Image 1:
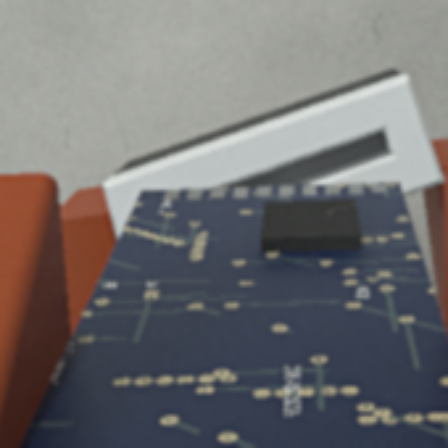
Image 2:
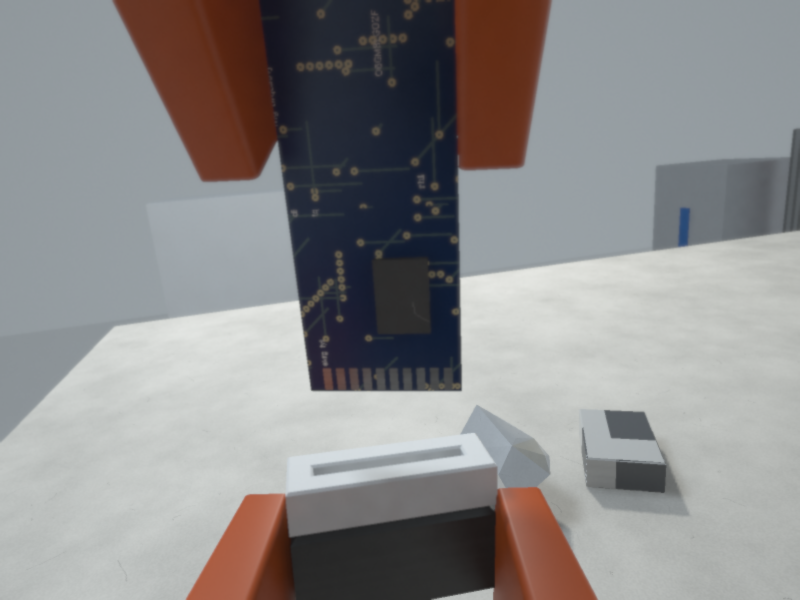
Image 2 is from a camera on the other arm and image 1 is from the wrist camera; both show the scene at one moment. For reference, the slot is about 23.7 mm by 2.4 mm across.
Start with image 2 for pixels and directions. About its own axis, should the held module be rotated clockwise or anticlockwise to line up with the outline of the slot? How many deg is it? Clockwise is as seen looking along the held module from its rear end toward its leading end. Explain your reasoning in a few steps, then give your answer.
Across its leading end, its midline runs from (312, 389) to (462, 389)
Matched to the slot, that would run from (309, 400) to (458, 378)
So it's rolled about 17° clockwise
So: Anticlockwise, 17°

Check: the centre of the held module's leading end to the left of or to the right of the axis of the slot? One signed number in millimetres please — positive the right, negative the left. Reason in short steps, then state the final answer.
Leading end at (386, 389), slot at (389, 459)
Gap along the axis ≈ 11.8 mm
Pushed straight in, it lands at (389, 458)
Its miss has a component of 0.3 px to the left
Scale that way ≈ 6.39 px/mm
Offset = 0.3 / 6.39 = 0.0 mm
So: 0.0

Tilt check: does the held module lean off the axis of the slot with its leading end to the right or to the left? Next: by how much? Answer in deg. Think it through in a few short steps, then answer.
Leading end at (386, 389)
50 mm back along its center line: (357, 18)
If it were straight, that would be at (369, 27)
The difference has a component of 10.7 px to the left
At about 8.15 px/mm, that's 10.7 / 8.15 = 1.3 mm
Its rear end leans asin(1.3 / 50) = 1° that way, so its leading end points to the right
So: Right, 1°

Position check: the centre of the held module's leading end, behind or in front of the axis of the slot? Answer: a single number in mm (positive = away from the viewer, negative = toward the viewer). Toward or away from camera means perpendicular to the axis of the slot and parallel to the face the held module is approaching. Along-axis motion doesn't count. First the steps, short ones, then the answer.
Leading end at (386, 389), slot at (389, 459)
Gap along the axis ≈ 11.8 mm
Pushed straight in, it lands at (389, 458)
Its miss has a component of 1.3 px away from the viewer
Scale that way ≈ 3.5 px/mm
Offset = 1.3 / 3.5 = 0.4 mm
So: 0.4

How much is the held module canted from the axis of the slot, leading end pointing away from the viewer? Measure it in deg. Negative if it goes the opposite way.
6
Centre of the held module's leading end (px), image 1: (270, 195)
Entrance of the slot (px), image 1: (273, 183)
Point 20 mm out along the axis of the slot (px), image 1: (271, 212)
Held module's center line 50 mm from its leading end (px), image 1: (251, 428)
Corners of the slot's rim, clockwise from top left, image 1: (153, 212), (384, 130), (393, 154), (160, 238)
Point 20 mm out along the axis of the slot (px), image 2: (384, 338)
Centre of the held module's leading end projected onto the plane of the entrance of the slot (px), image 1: (272, 179)
